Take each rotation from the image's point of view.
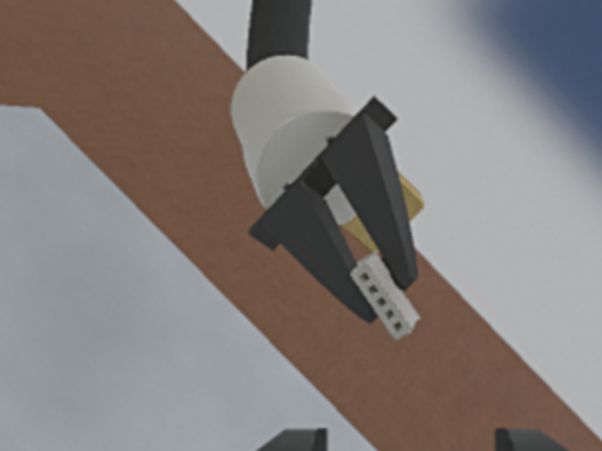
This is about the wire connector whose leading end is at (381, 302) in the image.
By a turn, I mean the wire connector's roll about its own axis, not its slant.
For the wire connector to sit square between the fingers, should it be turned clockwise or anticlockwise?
Anticlockwise
